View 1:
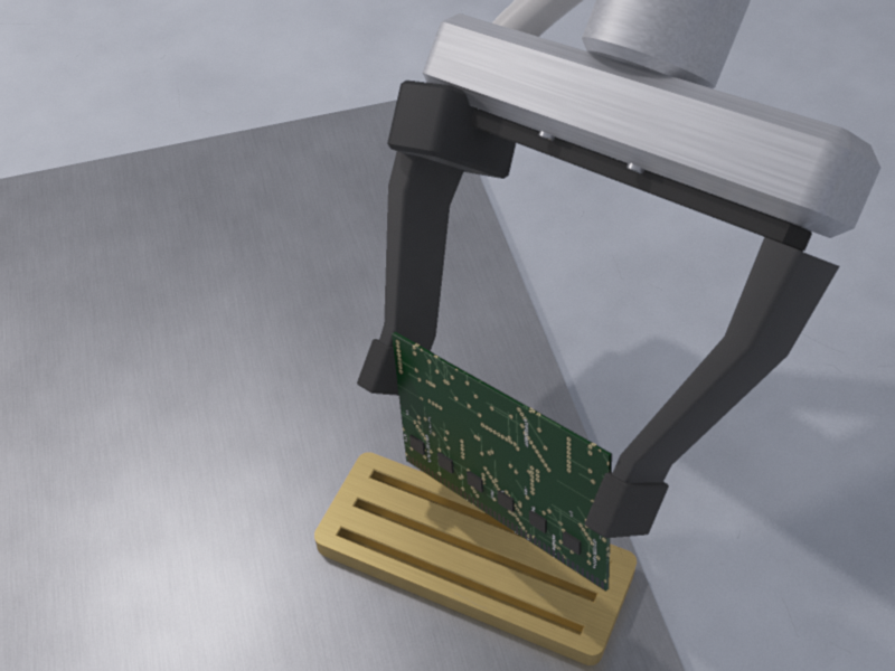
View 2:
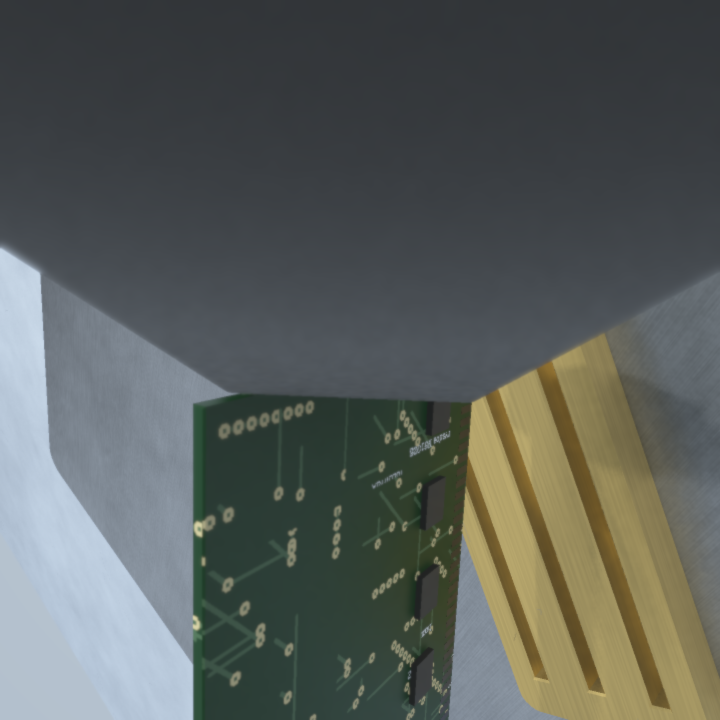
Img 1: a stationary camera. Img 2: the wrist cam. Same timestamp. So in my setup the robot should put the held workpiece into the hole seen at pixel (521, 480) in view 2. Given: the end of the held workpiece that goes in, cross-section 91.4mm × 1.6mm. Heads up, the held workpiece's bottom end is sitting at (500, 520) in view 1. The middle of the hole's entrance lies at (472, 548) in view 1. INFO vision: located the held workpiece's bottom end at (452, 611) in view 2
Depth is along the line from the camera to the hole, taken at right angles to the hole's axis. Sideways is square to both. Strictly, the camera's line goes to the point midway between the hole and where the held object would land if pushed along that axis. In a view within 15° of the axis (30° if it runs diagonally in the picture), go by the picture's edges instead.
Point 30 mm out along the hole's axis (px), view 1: (471, 505)
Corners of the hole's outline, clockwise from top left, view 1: (359, 498), (596, 592), (592, 600), (354, 506)
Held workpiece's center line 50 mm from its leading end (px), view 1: (494, 404)
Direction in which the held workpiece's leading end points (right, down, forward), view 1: [0.06, 0.81, 0.58]
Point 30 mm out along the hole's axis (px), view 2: (425, 559)
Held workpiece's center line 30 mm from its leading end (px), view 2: (351, 710)
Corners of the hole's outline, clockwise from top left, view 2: (435, 259), (449, 254), (603, 692), (587, 689)
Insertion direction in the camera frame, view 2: [0.69, -0.31, 0.65]
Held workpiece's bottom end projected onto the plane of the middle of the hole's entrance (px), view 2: (537, 530)
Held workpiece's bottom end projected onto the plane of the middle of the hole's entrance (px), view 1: (499, 559)
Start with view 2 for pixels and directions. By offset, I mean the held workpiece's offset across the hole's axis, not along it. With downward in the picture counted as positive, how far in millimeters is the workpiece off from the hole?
+9.0 mm
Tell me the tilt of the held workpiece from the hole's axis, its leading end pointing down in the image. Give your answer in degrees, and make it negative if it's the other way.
0
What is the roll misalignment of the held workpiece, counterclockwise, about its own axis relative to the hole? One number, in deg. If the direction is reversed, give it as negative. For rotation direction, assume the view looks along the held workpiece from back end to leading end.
-20
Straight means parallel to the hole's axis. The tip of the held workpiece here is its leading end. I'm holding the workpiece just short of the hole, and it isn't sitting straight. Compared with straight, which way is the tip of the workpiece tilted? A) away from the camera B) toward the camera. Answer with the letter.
A
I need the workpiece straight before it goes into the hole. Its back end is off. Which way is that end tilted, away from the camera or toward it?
Toward the camera.
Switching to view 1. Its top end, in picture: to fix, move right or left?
right
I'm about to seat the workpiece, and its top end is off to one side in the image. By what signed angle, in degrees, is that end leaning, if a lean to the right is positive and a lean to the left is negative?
-3°
